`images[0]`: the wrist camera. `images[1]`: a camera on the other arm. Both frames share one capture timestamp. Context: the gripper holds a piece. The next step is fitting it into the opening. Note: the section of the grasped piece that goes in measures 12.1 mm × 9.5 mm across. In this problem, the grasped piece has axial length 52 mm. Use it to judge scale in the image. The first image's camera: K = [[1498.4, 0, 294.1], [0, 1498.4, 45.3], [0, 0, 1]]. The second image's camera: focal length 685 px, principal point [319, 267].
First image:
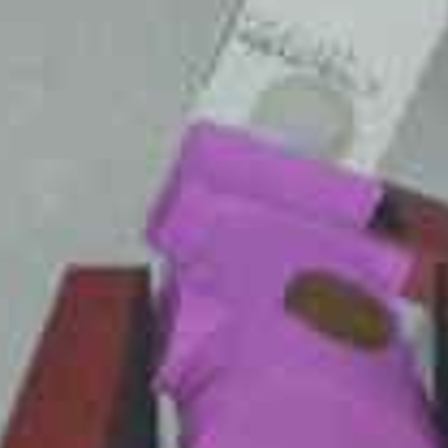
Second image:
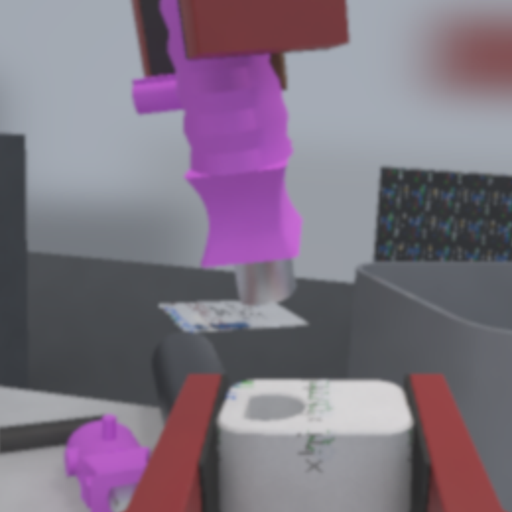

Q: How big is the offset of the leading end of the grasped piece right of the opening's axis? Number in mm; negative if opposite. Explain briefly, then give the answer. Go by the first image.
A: Tip at [252, 166], opening at [302, 127]
Gap along the axis ≈ 19.1 mm
Pushed straight in, it lands at [256, 117]
Its miss has a component of 46.1 px left
Scale that way ≈ 8.03 px/mm
Offset = 46.1 / 8.03 = 5.7 mm
Final answer: -5.7
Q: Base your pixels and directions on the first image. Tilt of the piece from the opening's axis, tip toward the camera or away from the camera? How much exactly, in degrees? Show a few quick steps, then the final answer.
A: If it were straight, the piece would be seen about 19° from end-on
It's seen about 30° from end-on
Its back end leans 30 - 19 = 11° away from the camera, so its tip points toward the camera
Final answer: 11° toward
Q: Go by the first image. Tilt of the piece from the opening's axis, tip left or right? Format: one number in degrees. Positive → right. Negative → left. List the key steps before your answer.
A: Tip at [252, 166]
30 mm back along its center line: [286, 322]
If it were straight, that would be at [244, 271]
The difference has a component of 43.0 px right
At about 10.7 px/mm, that's 43.0 / 10.7 = 4.0 mm
Its back end leans asin(4.0 / 30) = 8° that way, so its tip points left
Final answer: -8
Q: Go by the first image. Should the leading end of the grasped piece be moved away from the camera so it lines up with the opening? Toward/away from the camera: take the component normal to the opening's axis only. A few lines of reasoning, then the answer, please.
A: The first image: tip at [252, 166], opening at [302, 127]
The second image: tip at [263, 292], opening at [268, 405]
Let g be the gap along the axis, d the offset away from the first image's camera, and s the offset to the right in the first image
s ≈ -5.7 mm
In the first image it looks 4.3 mm out along the axis: 0.3 g + 0.95 d + 0.05 s = 4.3
In the second image it looks 19.9 mm out along the axis: 0.93 g - 0.11 d - 0.35 s = 19.9
Solving: g = 19.1 mm, d = -1.2 mm
Final answer: Yes
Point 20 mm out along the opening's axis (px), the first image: [303, 180]
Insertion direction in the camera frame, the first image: [0.00, -0.24, 0.97]
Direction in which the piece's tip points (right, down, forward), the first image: [-0.13, -0.41, 0.90]
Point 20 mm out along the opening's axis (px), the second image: [266, 294]
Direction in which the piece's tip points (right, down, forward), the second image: [0.11, 0.93, 0.36]
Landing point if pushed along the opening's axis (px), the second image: [264, 393]
